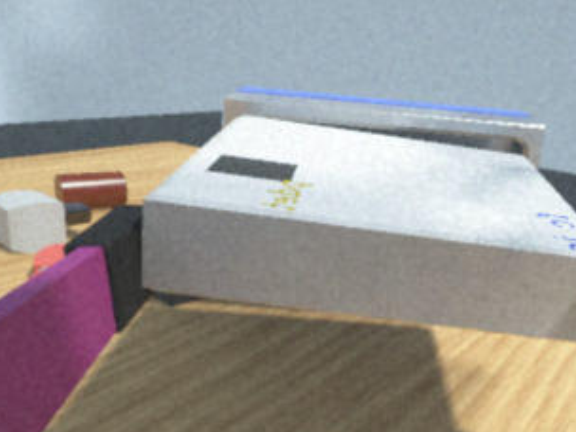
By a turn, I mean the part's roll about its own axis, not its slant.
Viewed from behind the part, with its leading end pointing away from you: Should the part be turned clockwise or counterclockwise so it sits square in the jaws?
counterclockwise
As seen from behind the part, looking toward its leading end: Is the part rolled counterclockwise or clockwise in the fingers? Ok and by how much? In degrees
8 deg clockwise
